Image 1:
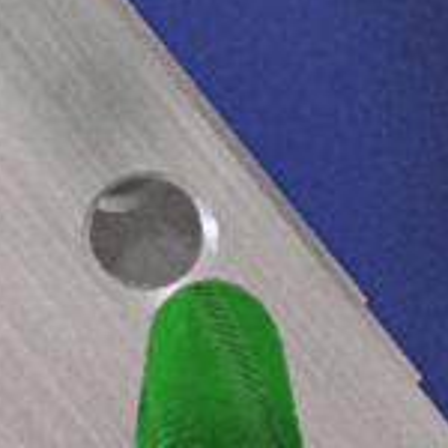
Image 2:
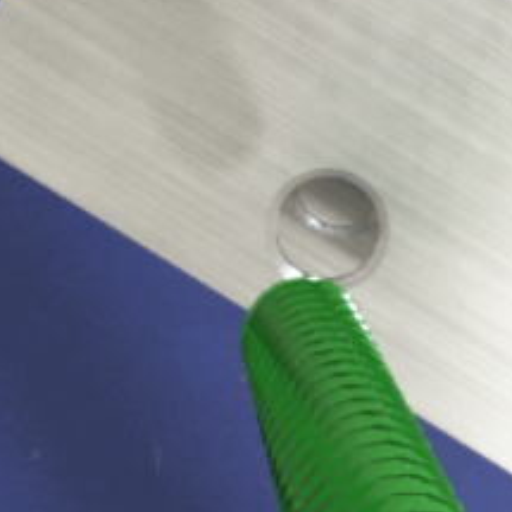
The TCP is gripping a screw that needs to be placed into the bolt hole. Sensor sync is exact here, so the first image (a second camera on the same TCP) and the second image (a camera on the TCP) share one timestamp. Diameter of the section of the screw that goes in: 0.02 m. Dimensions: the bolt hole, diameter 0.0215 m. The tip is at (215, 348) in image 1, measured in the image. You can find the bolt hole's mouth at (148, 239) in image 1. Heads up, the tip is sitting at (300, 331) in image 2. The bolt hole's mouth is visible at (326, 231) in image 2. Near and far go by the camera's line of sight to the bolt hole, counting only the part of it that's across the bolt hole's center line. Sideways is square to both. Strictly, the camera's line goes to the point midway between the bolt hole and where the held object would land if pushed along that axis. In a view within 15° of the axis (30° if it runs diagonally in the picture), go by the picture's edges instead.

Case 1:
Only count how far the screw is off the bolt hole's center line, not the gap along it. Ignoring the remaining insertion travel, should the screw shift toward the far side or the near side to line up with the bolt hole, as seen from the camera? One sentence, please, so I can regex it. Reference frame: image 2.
It should shift toward the near side.

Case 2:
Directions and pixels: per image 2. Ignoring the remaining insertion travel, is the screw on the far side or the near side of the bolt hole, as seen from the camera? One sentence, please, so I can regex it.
It is on the far side.

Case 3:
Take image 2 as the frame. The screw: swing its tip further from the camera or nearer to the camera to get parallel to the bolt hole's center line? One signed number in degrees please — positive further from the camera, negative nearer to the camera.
2

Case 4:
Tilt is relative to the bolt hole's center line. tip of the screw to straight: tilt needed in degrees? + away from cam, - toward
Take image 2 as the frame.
+2°

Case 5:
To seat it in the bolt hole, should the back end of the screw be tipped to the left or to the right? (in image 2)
left

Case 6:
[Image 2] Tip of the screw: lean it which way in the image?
Right
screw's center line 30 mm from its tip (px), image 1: (217, 434)
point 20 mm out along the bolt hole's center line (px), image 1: (169, 294)
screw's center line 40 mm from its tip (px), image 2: (356, 483)
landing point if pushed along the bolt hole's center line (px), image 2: (322, 253)
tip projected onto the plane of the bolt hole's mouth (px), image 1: (161, 218)

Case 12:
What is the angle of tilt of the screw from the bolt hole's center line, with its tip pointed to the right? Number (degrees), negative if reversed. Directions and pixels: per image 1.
8
